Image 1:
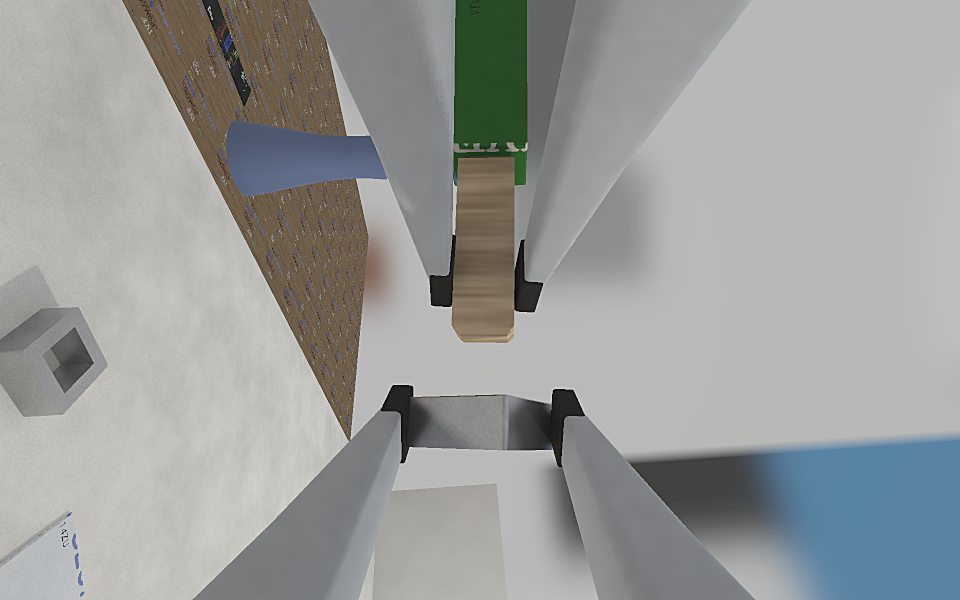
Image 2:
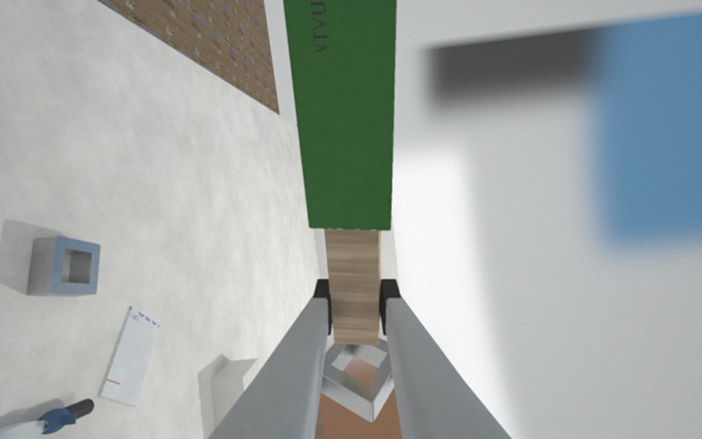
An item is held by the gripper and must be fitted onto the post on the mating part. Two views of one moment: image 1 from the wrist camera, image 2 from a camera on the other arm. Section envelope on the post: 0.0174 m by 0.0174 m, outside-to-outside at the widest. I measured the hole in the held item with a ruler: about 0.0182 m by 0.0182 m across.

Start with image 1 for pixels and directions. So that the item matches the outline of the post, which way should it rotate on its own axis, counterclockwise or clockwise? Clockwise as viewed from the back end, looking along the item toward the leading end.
Clockwise
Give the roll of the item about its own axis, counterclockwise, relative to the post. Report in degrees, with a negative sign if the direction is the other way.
26
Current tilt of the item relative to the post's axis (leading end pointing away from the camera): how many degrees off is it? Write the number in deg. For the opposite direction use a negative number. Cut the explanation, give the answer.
1
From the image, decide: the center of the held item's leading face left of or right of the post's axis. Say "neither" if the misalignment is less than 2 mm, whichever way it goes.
neither
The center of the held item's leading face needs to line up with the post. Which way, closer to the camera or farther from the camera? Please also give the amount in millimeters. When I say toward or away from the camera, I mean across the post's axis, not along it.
Closer, 0.4 mm
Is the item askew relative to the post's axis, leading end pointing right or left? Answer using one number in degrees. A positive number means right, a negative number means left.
0
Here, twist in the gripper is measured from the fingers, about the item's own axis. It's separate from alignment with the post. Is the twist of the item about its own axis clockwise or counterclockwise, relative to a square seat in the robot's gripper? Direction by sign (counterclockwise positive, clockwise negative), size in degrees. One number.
30
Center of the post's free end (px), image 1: (484, 338)
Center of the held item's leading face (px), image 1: (483, 400)
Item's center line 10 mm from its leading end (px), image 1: (482, 437)
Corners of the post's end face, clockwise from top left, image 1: (459, 333), (506, 334), (507, 342), (464, 342)
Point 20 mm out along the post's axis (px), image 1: (482, 408)
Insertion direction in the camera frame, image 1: [0.02, -0.96, 0.27]
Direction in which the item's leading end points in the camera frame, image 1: [0.02, -0.96, 0.29]
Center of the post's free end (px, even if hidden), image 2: (358, 330)
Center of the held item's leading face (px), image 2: (359, 358)
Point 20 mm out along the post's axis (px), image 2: (359, 362)
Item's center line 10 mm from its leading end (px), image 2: (360, 373)
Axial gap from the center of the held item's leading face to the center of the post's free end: 17.8 mm
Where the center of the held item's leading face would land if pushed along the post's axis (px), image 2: (358, 330)
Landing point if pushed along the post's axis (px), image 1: (484, 338)
